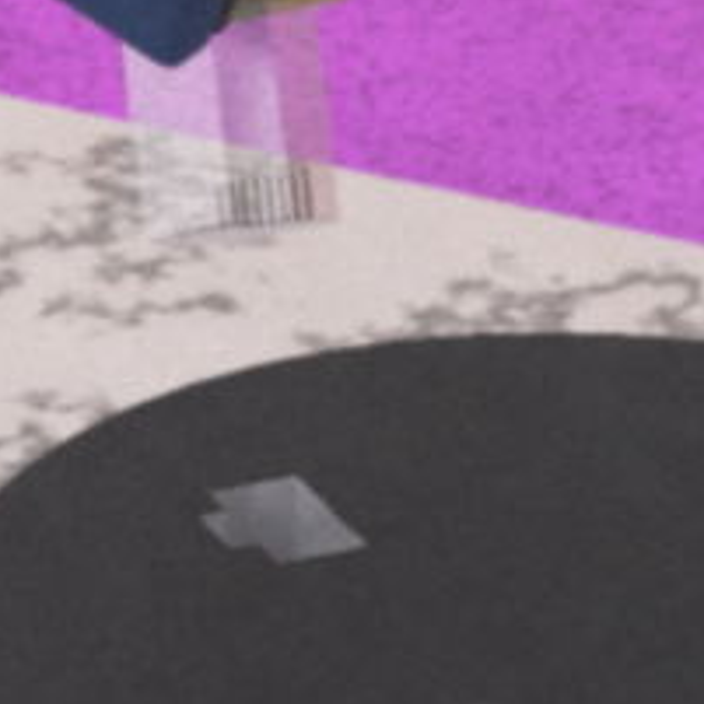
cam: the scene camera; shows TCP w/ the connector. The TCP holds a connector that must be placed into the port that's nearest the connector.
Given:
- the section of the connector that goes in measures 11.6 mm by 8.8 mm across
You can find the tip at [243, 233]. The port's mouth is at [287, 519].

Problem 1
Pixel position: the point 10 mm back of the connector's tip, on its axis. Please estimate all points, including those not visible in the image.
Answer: [225, 85]
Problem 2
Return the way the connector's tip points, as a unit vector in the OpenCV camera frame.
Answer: [0.12, 0.99, 0.08]
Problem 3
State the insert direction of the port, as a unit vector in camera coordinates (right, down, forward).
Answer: [-0.04, 0.84, 0.53]
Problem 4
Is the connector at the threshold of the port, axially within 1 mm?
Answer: No
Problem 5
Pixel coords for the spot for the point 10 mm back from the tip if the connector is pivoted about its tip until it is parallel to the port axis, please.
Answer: [245, 93]
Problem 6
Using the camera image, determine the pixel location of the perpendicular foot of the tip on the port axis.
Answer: [294, 195]
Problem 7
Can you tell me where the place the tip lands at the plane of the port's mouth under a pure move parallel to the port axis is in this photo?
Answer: [237, 561]
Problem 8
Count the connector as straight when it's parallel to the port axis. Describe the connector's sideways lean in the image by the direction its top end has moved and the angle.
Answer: Left, 8°
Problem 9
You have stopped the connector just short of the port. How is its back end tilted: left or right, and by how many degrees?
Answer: Left, 8°
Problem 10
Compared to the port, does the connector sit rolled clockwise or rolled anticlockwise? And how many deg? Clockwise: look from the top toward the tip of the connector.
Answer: 36 degrees anticlockwise
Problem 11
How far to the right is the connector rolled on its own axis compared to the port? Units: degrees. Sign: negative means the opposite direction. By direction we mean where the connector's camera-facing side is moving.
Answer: 36
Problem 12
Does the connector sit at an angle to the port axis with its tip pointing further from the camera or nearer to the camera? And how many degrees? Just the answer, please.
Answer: 28 degrees nearer
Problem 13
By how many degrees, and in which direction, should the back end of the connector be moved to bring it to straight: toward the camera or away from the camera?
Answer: 28°, toward the camera
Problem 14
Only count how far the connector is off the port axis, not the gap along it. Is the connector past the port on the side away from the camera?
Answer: No
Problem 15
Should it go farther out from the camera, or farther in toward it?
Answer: Farther out from the camera, 6.9 mm.
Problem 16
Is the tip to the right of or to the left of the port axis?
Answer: Left
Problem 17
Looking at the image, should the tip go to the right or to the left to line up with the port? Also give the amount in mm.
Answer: 3.5 mm right
